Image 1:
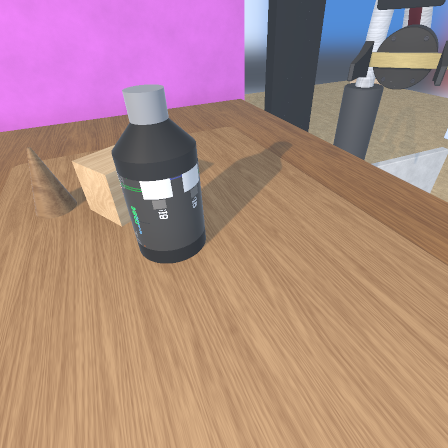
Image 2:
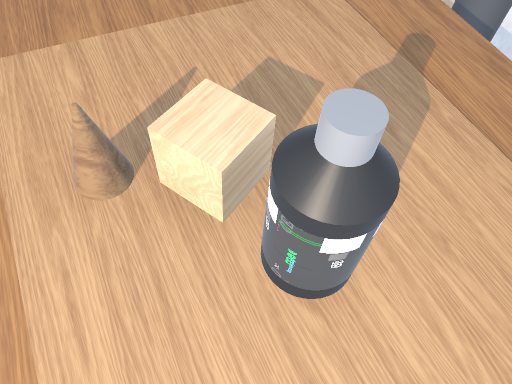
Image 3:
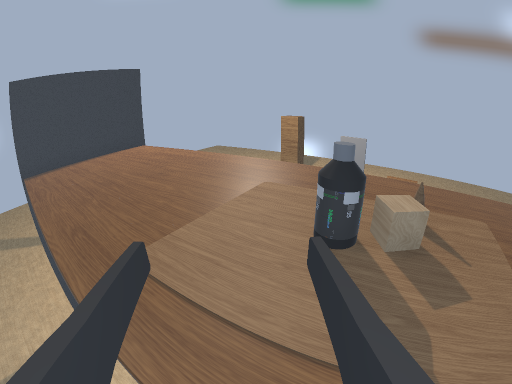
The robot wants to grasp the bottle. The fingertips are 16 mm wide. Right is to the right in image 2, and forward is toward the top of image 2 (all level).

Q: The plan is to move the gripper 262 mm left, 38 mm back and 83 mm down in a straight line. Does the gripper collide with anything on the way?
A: Yes.
